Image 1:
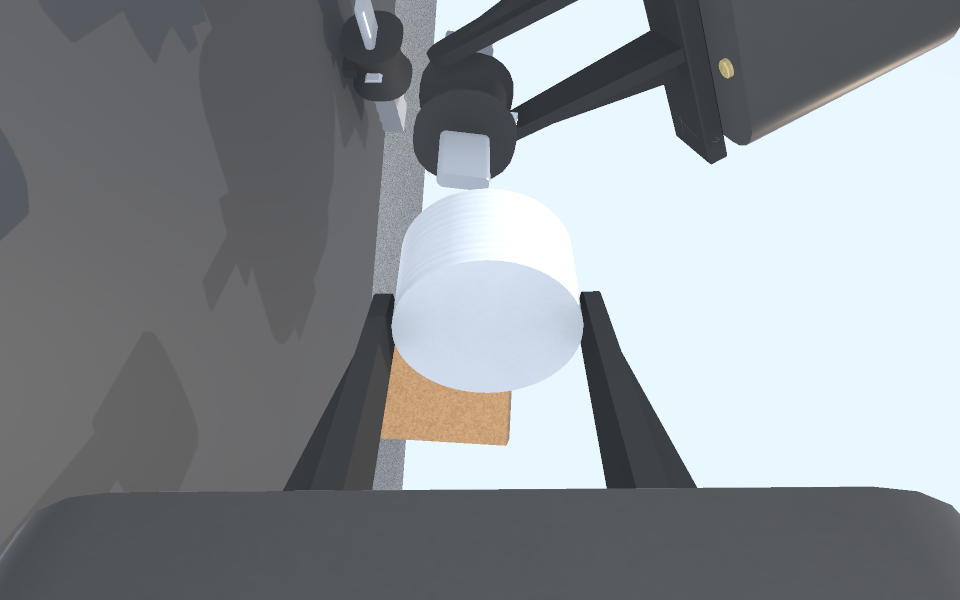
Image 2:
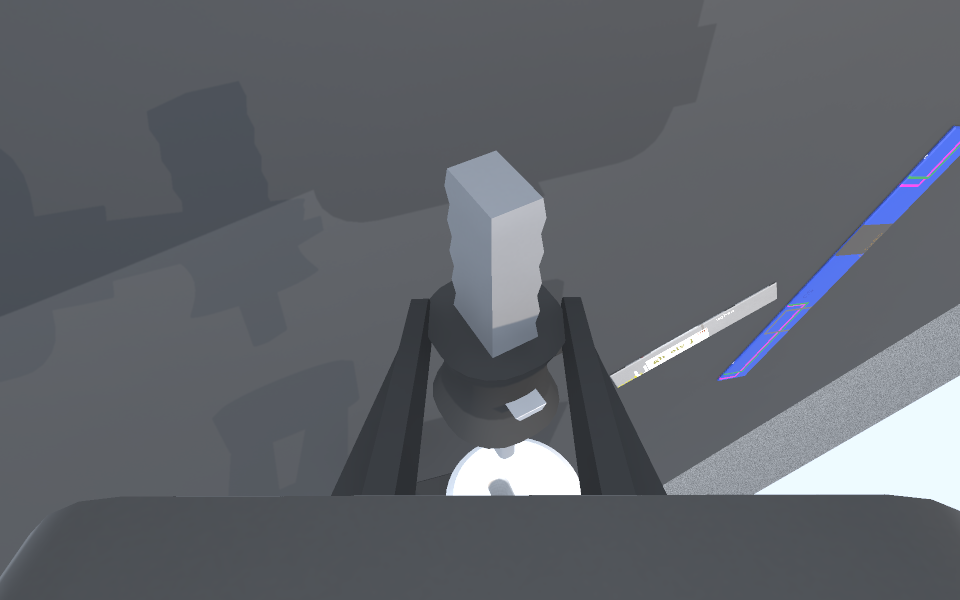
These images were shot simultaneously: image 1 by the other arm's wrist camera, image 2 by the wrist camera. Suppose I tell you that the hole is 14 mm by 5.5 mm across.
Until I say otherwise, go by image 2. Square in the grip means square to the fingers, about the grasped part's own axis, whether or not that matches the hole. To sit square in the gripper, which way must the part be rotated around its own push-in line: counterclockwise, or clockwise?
It must be rotated clockwise, by 30 degrees.
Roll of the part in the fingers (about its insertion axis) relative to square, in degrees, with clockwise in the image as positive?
-30°
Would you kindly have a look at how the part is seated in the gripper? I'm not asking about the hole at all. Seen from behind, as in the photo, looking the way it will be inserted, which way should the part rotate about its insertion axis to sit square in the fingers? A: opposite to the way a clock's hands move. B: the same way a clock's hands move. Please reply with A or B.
B
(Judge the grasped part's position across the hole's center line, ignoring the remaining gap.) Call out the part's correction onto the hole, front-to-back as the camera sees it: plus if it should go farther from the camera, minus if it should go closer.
-5 mm
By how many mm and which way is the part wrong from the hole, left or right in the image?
2 mm left
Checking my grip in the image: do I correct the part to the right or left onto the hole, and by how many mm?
Right, 2 mm
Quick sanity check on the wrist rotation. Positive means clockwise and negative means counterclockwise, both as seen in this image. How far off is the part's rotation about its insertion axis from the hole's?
-8°
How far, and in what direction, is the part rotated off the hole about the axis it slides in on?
8 degrees counterclockwise
